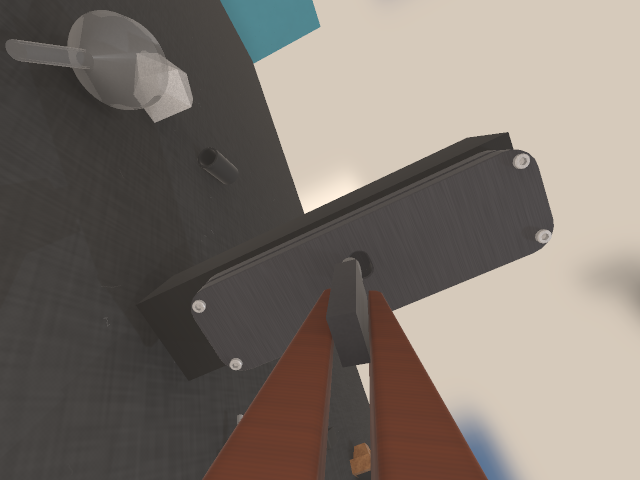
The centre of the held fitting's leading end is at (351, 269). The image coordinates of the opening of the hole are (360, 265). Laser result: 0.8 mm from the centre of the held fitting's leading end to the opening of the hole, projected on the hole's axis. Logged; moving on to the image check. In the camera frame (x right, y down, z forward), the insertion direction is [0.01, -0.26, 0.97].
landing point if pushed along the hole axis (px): (351, 268)
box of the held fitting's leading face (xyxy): [341, 257, 361, 281]
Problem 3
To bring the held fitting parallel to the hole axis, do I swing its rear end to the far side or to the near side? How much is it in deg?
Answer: near side, 0.9°
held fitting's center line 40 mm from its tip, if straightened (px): (366, 327)
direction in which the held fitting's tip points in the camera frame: [0.11, -0.30, 0.95]
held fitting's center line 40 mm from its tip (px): (349, 333)
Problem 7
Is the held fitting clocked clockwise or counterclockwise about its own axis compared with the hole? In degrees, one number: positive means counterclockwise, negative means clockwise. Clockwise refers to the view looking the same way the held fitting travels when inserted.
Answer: -8.5
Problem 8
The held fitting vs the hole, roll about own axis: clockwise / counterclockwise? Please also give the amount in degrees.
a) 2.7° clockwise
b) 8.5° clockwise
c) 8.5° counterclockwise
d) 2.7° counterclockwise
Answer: b
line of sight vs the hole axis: 21.5°
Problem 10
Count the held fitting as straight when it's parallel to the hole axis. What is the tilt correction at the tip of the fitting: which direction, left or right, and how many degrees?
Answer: Left, 6.5°
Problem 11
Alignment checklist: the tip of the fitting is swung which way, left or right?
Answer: right
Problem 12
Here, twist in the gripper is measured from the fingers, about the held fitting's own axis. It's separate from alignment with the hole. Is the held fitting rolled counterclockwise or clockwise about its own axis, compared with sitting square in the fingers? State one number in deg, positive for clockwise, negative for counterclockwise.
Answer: -16.6
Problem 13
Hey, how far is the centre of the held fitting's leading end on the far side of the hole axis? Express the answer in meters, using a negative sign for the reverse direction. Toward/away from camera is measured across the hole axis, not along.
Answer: 0.000
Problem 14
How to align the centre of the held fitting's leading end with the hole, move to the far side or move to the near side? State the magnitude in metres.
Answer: 0.000 m
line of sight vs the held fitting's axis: 23.9°
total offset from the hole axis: 0.004 m
